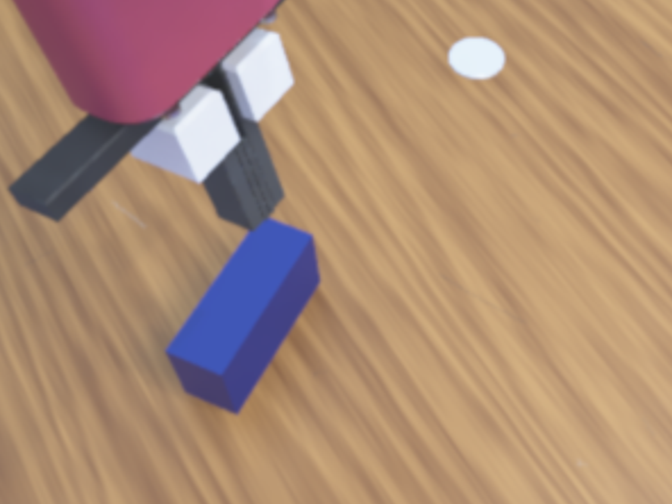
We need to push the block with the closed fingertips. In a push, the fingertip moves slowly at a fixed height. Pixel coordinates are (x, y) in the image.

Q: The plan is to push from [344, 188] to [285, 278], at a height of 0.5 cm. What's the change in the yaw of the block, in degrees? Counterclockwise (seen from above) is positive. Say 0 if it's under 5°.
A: 0
